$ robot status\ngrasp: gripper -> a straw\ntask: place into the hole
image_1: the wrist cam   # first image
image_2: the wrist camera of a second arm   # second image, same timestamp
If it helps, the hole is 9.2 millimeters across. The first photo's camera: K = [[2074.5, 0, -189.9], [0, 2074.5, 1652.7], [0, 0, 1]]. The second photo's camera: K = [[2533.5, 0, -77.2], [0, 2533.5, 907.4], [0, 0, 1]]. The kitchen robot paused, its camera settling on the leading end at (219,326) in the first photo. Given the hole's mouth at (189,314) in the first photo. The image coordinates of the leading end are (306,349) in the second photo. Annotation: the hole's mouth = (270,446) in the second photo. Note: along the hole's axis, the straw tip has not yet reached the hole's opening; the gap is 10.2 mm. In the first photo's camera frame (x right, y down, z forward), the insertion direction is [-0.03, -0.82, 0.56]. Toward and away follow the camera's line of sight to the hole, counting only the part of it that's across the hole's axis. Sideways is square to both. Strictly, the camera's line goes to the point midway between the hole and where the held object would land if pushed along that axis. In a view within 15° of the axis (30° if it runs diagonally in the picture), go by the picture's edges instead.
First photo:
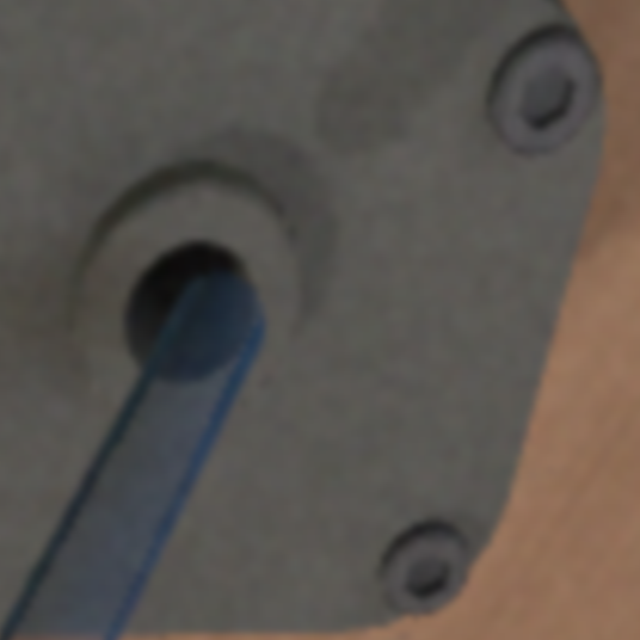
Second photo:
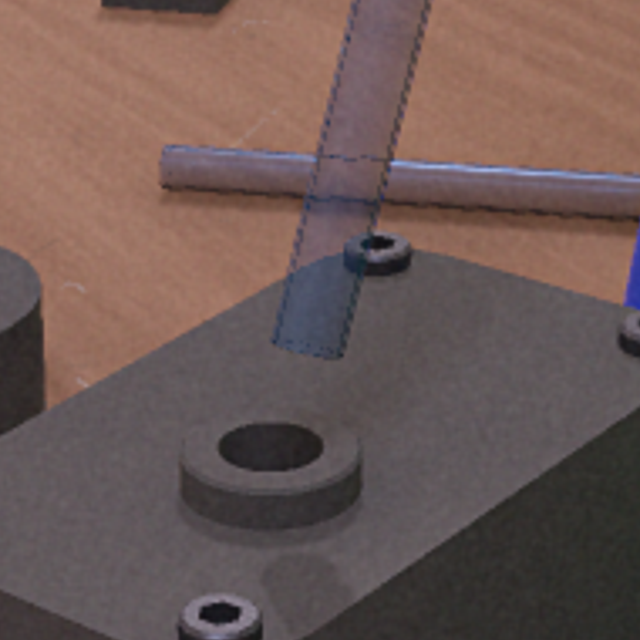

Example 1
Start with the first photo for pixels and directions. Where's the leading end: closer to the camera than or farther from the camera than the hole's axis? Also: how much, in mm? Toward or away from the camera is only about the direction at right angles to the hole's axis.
3 mm closer
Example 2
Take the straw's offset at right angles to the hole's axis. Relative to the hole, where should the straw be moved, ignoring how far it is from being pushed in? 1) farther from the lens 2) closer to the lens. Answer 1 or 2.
1
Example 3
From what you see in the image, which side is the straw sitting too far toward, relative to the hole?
The right
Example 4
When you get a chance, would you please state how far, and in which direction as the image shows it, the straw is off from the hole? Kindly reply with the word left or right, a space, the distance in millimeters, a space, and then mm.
right 2 mm
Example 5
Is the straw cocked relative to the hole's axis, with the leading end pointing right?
yes
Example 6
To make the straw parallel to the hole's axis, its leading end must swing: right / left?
left
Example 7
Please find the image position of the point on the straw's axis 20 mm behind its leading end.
(144,471)
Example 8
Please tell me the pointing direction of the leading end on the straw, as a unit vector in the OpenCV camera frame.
[0.33, -0.78, 0.53]
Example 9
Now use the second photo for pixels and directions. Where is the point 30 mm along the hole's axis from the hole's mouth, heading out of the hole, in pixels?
(277,105)
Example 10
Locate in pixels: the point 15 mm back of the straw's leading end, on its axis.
(351,165)
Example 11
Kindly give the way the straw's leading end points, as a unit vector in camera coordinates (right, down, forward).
[-0.19, 0.91, 0.38]
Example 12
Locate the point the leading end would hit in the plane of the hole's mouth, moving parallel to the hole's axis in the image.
(303,458)
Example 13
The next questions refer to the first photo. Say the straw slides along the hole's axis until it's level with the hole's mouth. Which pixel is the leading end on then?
(197,256)
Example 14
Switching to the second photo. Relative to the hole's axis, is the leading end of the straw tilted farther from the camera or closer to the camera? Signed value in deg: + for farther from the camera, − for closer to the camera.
-17.2
